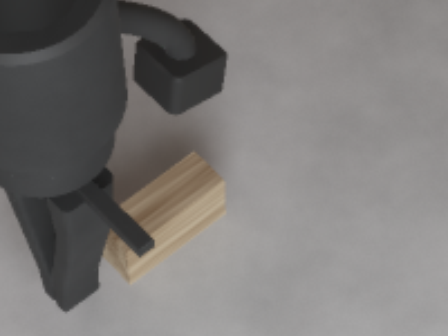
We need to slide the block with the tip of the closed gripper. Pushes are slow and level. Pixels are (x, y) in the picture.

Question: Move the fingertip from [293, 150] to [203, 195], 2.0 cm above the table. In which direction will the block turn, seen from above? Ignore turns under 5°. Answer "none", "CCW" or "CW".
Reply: none

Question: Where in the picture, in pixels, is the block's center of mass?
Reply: [162, 217]

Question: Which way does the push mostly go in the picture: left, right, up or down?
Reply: left
